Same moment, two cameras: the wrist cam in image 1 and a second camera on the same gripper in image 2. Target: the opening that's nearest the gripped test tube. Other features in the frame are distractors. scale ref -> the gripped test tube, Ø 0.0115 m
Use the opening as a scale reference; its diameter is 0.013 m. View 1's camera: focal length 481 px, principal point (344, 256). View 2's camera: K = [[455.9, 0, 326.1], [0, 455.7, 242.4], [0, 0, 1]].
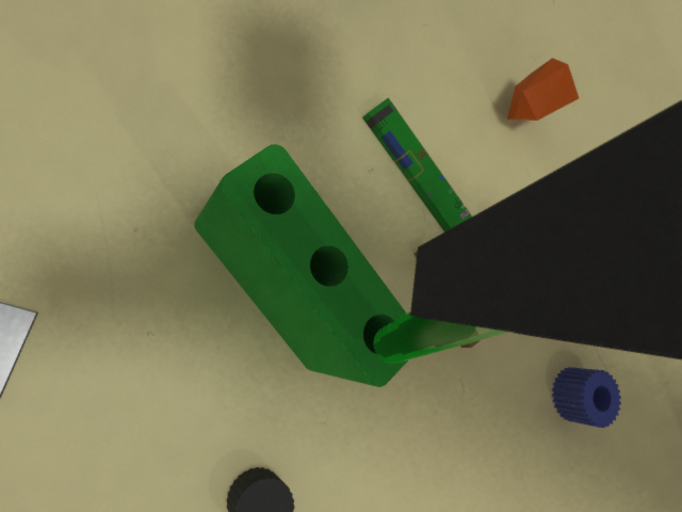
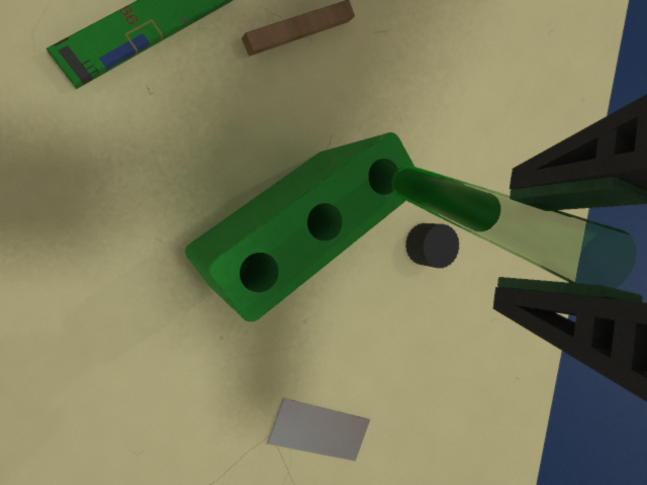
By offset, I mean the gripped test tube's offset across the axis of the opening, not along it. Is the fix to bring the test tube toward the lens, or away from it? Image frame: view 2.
Toward the lens, 2 mm.
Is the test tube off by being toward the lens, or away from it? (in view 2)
Away from the lens, 2 mm.
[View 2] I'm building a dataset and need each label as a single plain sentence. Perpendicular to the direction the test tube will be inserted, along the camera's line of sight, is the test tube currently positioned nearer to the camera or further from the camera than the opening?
It is positioned further from the camera.
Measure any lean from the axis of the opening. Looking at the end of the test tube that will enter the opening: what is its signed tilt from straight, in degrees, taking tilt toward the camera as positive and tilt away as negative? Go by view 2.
-11.4°
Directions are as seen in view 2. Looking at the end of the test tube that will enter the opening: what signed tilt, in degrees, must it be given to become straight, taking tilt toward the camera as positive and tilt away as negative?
11.4°
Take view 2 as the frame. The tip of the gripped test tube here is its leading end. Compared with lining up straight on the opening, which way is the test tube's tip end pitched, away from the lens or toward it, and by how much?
Away from the lens, 11.4°
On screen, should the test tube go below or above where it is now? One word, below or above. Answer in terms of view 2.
above
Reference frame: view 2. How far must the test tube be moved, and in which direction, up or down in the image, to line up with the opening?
2 mm up
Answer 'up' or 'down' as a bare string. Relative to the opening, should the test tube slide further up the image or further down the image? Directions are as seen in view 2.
up
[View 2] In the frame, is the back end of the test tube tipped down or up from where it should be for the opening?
down
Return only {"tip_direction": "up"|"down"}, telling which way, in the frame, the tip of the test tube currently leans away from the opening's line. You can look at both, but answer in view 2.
{"tip_direction": "up"}
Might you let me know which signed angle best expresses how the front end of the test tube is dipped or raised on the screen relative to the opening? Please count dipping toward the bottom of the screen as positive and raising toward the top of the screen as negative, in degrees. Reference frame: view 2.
-10.7°
